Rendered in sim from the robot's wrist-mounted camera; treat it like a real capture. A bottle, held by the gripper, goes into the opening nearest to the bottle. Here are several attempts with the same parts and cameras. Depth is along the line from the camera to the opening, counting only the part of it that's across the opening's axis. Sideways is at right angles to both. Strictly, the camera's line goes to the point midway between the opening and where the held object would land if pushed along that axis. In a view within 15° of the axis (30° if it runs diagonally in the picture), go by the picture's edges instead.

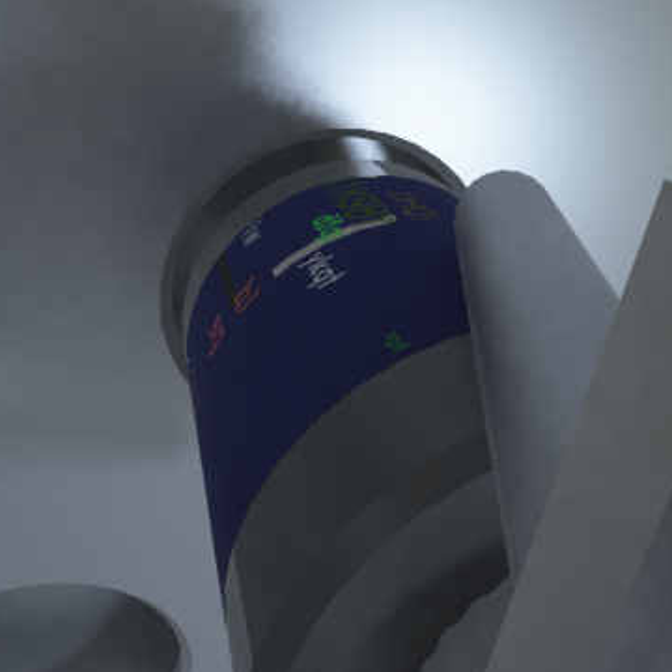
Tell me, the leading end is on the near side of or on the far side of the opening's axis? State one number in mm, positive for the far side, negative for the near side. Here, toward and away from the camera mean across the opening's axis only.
0.0
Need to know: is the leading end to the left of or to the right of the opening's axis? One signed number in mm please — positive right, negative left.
0.0
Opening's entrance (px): (337, 294)
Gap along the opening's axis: 5.6 mm

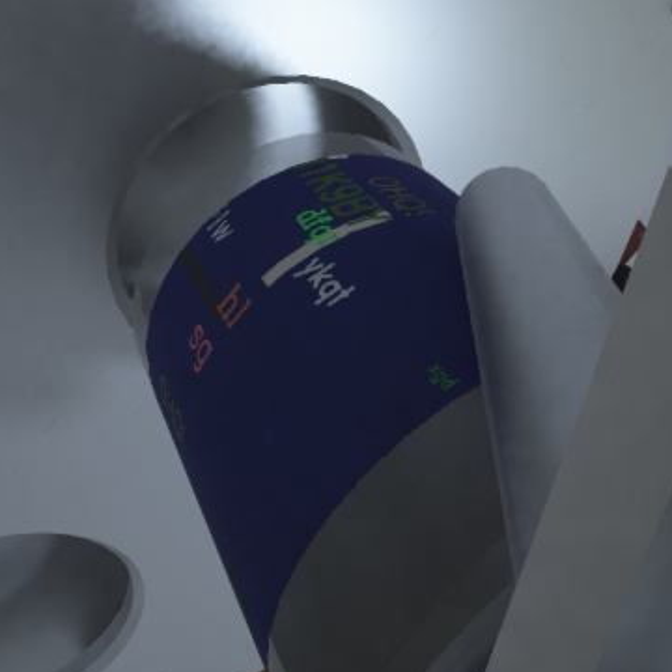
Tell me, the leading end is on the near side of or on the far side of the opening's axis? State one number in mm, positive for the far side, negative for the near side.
-1.6
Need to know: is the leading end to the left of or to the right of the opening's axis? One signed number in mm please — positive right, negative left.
-2.2
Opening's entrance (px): (283, 239)
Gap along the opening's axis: 15.6 mm

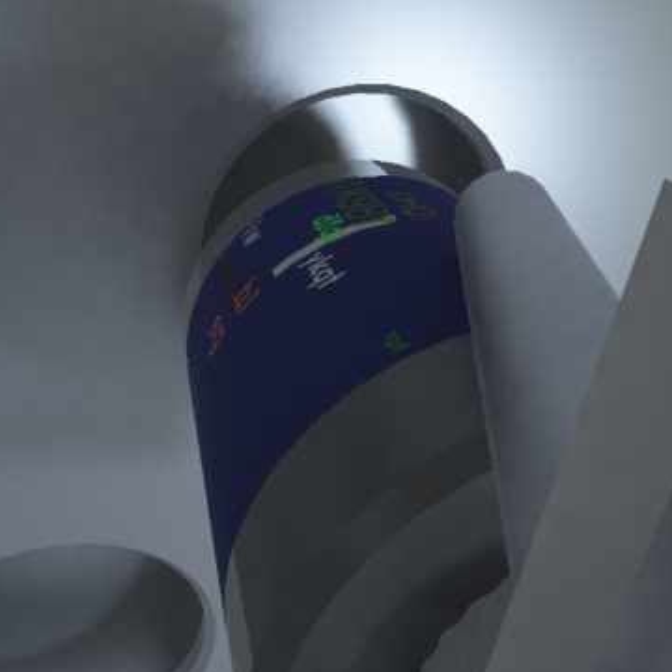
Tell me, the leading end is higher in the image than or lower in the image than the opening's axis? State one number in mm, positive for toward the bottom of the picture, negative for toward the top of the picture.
6.6
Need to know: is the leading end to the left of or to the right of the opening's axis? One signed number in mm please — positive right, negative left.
-5.8
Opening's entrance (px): (365, 254)
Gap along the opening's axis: 7.1 mm

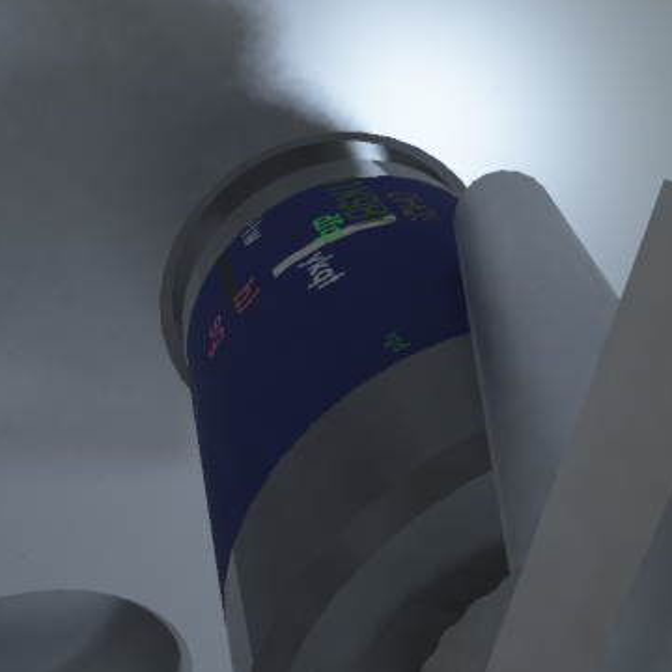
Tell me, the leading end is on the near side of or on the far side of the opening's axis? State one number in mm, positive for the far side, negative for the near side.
-0.2
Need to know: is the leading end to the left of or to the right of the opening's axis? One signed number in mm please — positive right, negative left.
0.2
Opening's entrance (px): (339, 299)
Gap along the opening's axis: 4.4 mm

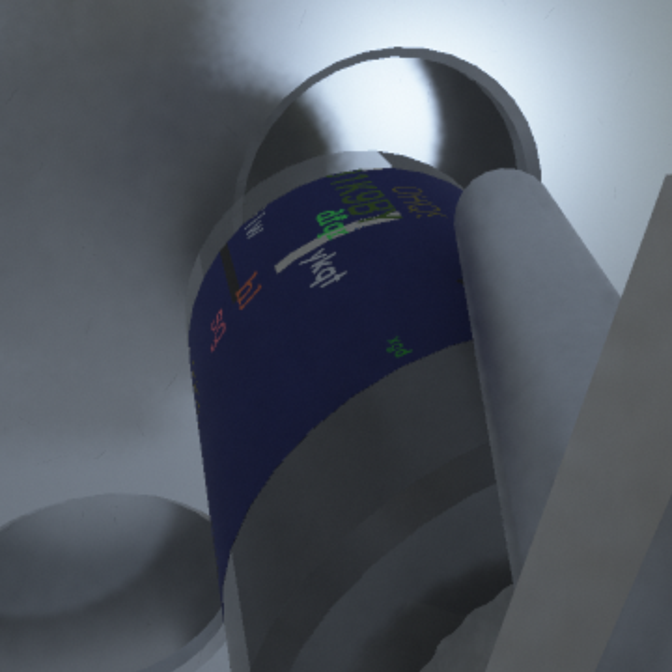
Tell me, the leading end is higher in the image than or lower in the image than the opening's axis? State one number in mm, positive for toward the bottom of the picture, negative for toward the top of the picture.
9.5
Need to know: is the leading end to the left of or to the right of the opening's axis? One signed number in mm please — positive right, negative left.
-13.3
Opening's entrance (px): (397, 214)
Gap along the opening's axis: 12.8 mm

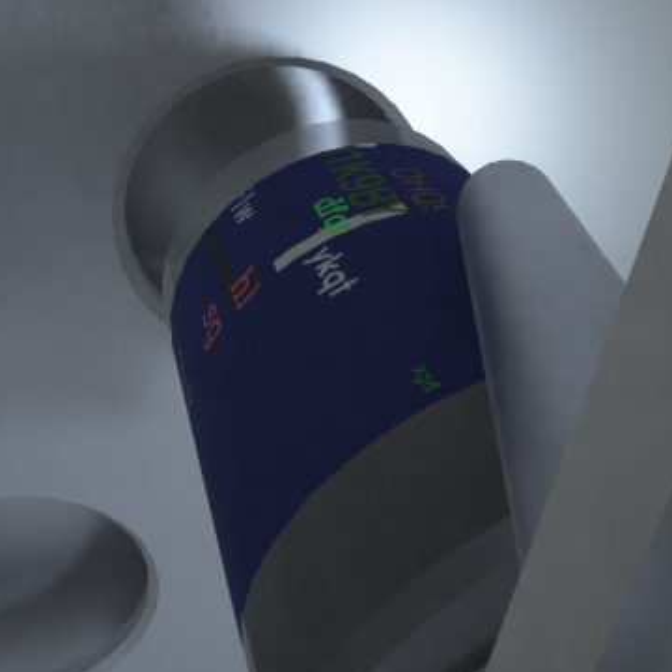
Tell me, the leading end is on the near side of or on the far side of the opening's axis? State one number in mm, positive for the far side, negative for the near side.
2.3
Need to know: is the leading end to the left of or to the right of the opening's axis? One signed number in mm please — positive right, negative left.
3.0
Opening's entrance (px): (283, 219)
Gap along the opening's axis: 22.3 mm

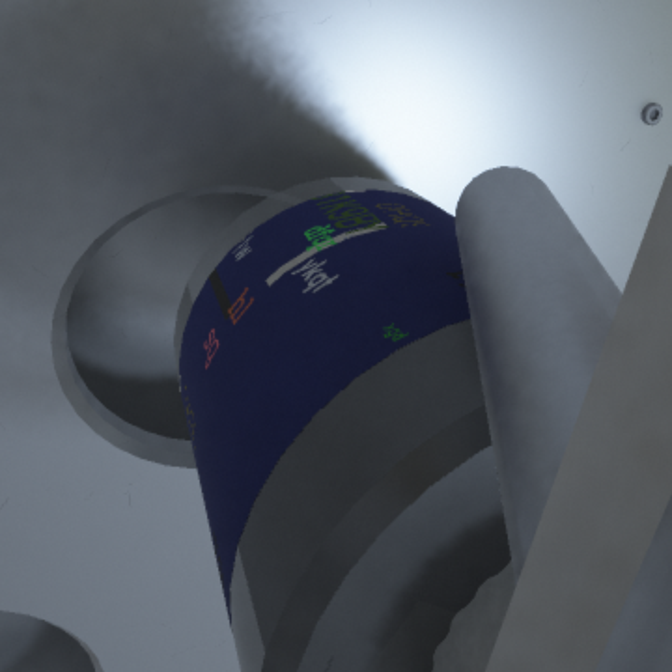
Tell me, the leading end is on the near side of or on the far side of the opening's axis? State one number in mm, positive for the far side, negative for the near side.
-3.4
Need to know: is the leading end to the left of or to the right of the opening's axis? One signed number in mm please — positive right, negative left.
18.7
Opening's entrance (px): (228, 338)
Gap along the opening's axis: 16.2 mm

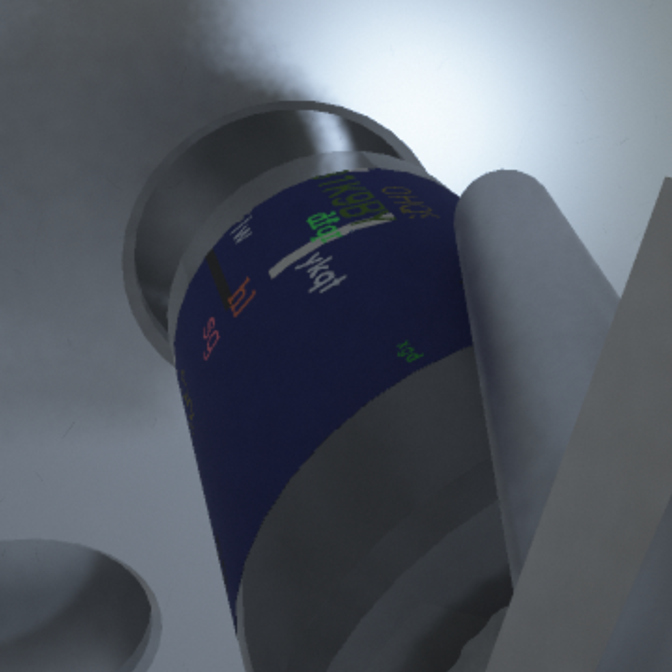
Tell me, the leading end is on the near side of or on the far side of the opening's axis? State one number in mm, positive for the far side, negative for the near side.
1.9
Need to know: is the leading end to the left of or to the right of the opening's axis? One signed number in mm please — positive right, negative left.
2.6
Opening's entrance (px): (295, 261)
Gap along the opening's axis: 16.3 mm
